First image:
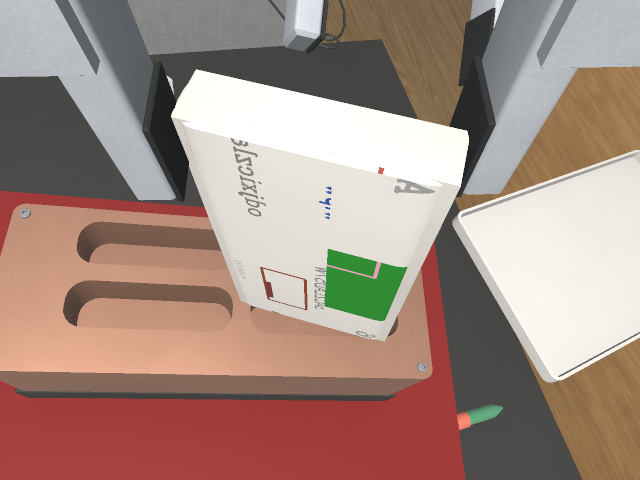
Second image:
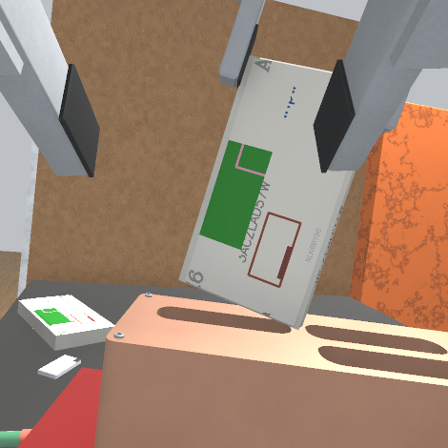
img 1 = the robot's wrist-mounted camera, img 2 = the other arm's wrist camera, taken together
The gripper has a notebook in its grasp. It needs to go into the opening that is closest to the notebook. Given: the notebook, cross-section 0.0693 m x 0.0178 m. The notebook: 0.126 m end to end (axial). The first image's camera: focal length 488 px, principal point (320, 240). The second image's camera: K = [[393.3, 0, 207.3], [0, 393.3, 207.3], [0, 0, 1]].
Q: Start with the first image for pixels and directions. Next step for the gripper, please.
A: Tilt the notebook's top 11 deg to the right, pivoting on its leading end. Roll it 17 deg anticlockwise, as seen from its top. Shift the notebook 8 mm to the right. Then guide it straight in.
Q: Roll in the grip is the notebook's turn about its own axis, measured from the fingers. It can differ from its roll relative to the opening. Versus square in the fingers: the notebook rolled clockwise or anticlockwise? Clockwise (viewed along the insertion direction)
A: clockwise
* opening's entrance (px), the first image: (326, 313)
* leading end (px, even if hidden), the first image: (315, 305)
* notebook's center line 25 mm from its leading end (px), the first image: (315, 285)
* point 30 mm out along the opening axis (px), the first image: (340, 293)
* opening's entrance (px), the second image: (223, 319)
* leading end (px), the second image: (240, 301)
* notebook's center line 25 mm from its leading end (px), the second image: (254, 257)
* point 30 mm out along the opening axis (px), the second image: (230, 265)
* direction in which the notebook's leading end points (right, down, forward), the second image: [-0.30, 0.95, 0.08]
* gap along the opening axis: 11 mm
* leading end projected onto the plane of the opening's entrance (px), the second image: (237, 321)
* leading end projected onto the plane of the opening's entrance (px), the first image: (310, 312)
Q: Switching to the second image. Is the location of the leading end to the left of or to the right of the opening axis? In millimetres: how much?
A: right, 8 mm
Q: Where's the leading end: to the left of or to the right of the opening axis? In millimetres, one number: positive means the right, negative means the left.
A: +8
